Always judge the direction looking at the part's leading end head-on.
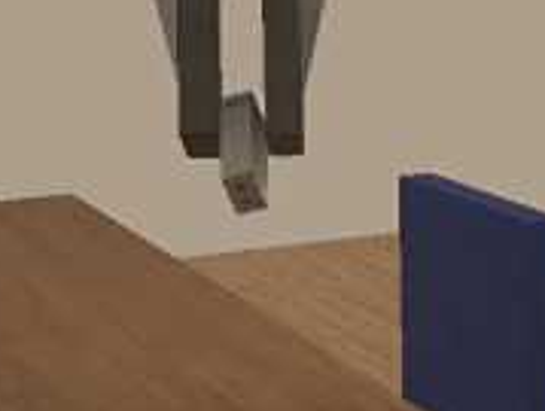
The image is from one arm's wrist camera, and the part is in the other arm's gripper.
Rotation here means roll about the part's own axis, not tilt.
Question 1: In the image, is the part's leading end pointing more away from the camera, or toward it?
Toward
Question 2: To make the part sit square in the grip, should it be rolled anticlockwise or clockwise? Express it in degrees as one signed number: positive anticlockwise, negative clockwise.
-15
